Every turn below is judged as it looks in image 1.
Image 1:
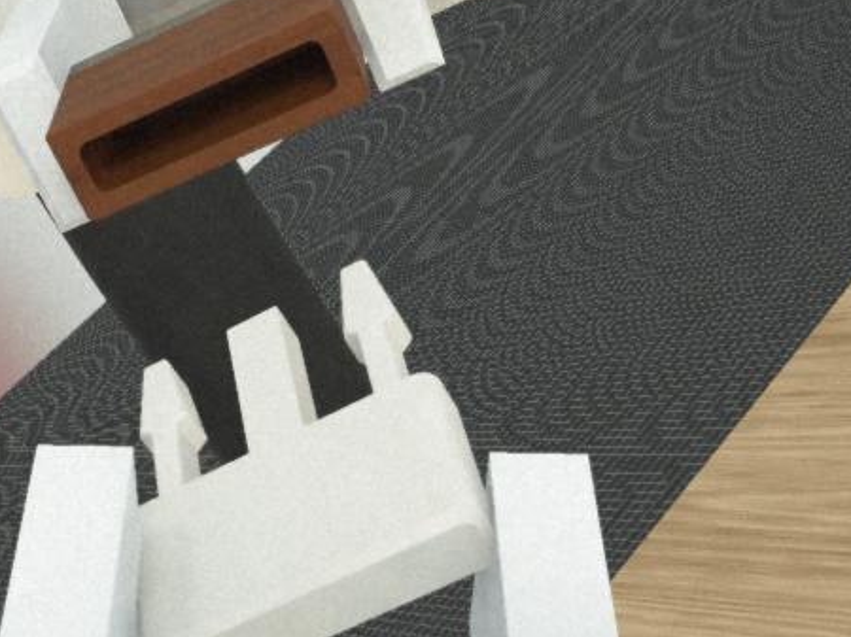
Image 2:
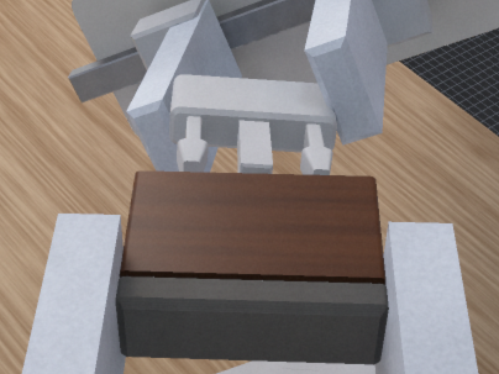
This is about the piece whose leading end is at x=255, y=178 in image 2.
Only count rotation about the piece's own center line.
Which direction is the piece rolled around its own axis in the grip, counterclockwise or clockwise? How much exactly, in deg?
counterclockwise, 27.2°
